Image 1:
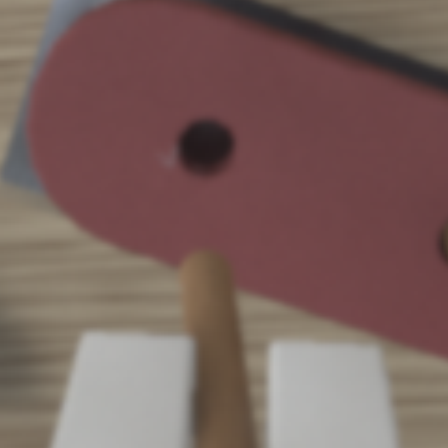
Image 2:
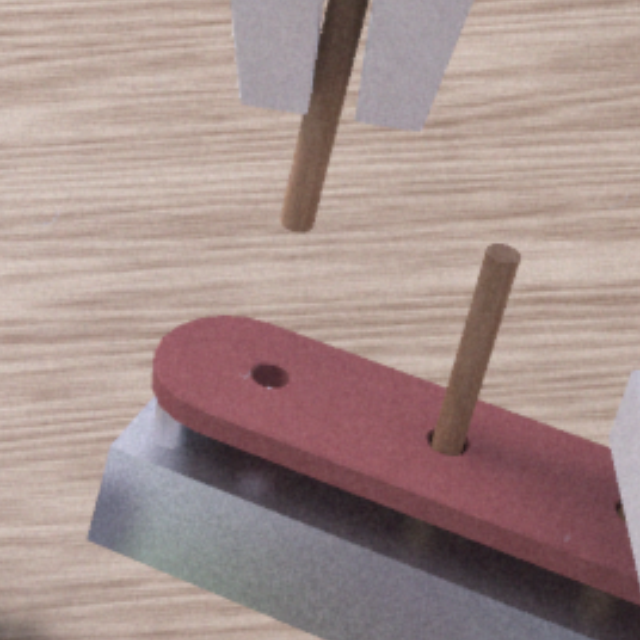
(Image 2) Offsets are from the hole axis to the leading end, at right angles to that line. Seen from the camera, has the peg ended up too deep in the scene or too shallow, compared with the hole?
Too shallow

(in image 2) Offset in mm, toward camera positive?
4 mm

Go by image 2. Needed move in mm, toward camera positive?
-4 mm

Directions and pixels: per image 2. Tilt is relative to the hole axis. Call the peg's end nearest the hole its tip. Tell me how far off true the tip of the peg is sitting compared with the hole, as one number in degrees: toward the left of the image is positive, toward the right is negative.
3°

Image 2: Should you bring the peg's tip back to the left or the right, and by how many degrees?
The right, 3°

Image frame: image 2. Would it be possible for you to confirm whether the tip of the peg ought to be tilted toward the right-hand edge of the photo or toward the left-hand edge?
It ought to be tilted toward the right-hand edge.

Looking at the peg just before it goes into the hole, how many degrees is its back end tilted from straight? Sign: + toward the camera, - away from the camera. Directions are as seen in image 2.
+7°
